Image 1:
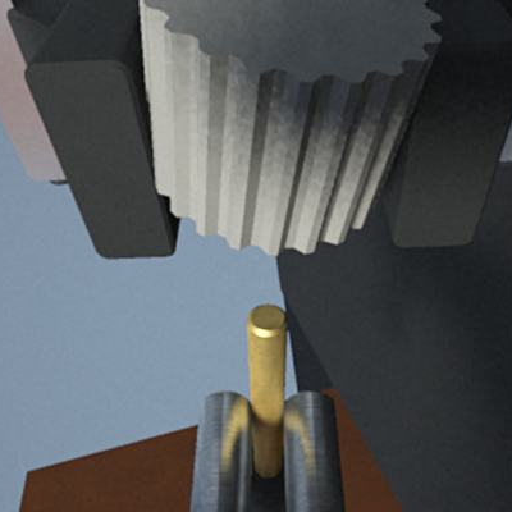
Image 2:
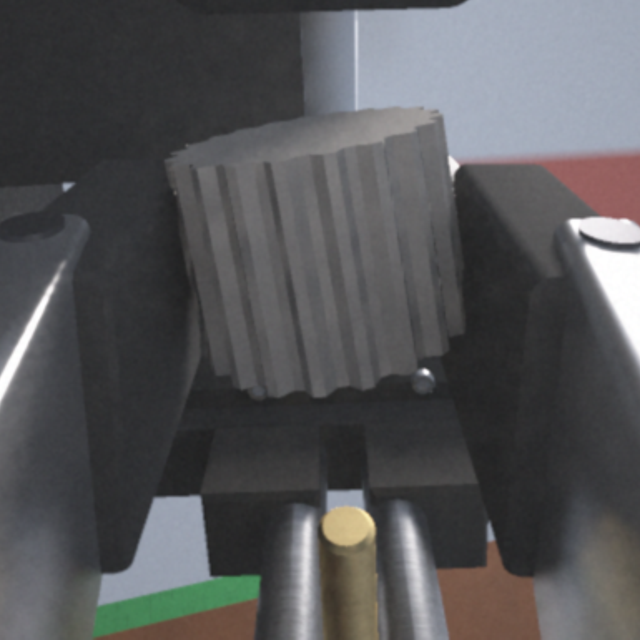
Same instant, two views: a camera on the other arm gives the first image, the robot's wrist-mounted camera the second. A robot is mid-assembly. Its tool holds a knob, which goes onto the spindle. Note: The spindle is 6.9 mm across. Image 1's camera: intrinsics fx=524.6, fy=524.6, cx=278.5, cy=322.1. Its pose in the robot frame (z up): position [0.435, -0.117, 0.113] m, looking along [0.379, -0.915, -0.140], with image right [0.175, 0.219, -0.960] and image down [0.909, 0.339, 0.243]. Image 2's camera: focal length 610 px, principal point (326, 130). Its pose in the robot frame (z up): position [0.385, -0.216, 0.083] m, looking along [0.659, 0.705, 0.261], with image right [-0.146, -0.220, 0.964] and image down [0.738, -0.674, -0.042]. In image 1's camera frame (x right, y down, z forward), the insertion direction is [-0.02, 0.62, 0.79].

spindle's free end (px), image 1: (267, 317)
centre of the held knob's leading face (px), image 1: (268, 169)
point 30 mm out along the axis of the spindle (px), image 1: (267, 162)
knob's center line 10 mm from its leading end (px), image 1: (279, 96)
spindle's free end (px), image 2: (345, 525)
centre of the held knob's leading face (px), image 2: (336, 319)
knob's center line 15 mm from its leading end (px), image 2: (313, 185)
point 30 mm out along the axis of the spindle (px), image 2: (336, 295)
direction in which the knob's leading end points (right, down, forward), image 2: [0.16, 0.98, 0.14]
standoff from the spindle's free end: 27.9 mm
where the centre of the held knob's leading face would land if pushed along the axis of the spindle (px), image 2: (345, 535)
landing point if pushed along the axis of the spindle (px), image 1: (268, 310)

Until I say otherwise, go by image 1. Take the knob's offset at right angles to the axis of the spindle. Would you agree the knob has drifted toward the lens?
No

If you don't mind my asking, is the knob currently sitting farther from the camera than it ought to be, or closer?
farther

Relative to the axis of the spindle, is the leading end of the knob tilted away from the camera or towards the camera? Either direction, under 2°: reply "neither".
away

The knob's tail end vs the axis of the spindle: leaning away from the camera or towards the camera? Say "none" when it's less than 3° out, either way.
towards
